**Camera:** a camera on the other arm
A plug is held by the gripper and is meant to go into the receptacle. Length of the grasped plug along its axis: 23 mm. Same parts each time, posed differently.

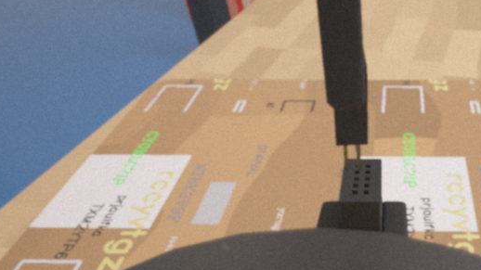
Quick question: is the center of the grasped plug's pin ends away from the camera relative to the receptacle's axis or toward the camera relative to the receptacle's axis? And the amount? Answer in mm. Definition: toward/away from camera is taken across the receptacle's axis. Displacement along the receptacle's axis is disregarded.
toward, 5 mm
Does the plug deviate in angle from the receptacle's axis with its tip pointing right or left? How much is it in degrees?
left, 1 degree
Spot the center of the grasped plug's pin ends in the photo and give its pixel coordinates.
[351, 155]
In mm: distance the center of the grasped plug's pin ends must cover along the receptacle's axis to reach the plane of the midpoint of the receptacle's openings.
10 mm

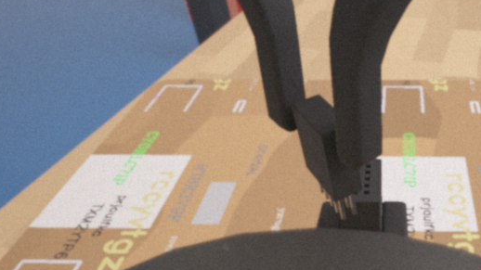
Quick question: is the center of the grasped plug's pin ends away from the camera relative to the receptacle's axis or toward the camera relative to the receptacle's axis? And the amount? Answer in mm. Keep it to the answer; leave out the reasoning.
toward, 8 mm
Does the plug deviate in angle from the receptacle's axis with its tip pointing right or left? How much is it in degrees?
right, 4 degrees
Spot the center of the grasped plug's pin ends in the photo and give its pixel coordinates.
[338, 202]
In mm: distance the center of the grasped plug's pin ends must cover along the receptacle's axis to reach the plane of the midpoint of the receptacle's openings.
0 mm

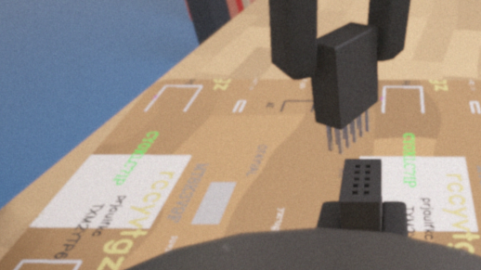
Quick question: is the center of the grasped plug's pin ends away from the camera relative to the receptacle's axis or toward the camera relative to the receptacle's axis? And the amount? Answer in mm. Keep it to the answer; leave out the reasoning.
toward, 3 mm
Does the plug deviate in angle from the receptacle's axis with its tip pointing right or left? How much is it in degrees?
0 degrees
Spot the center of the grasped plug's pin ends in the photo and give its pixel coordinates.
[350, 140]
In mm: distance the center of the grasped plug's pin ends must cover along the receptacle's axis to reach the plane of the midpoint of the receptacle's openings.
12 mm

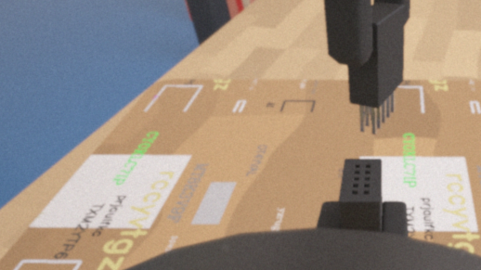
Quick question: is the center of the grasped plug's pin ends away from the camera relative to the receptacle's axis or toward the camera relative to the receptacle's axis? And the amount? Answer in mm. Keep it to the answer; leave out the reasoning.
0 mm
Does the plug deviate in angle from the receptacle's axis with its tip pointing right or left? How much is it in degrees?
0 degrees
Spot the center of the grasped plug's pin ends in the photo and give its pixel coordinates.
[378, 121]
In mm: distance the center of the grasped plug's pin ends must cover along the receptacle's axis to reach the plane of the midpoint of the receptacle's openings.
15 mm

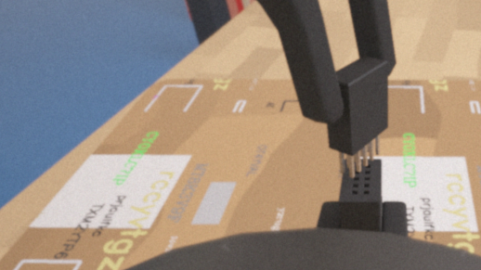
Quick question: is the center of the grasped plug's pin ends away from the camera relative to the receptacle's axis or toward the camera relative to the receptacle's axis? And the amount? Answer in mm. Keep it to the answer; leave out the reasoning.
0 mm
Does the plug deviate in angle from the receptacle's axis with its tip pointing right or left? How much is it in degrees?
0 degrees
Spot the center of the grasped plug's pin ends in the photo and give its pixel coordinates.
[360, 163]
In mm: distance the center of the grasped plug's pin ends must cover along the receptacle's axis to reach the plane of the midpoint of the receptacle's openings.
4 mm

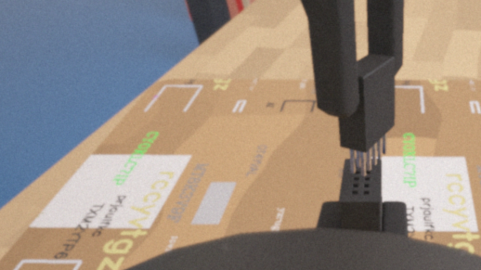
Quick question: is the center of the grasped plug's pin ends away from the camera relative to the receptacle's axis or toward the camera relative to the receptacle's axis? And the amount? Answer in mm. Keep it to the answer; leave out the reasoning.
toward, 1 mm
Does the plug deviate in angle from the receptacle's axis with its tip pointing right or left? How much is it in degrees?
0 degrees
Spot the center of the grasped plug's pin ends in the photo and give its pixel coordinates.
[369, 162]
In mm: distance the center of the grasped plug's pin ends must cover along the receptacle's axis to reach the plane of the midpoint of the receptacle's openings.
5 mm

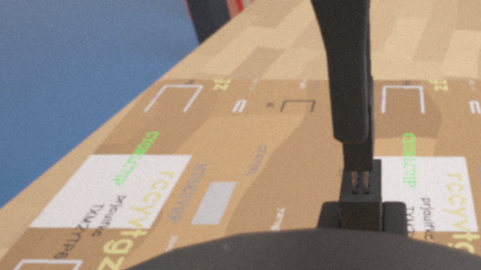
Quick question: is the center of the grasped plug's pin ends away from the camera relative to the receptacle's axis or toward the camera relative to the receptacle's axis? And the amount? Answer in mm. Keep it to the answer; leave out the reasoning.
0 mm
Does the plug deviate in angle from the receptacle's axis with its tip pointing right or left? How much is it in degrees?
0 degrees
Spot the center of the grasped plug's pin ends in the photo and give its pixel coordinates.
[361, 178]
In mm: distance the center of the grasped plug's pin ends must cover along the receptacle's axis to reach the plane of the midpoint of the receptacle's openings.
0 mm

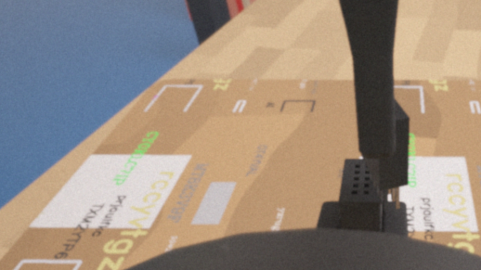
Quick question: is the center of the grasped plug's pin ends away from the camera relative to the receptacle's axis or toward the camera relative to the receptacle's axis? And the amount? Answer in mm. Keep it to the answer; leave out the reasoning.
toward, 6 mm
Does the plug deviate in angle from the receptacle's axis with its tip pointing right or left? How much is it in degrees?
right, 1 degree
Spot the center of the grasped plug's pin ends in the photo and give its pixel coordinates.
[384, 194]
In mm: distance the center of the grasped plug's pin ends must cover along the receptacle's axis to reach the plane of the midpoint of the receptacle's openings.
0 mm
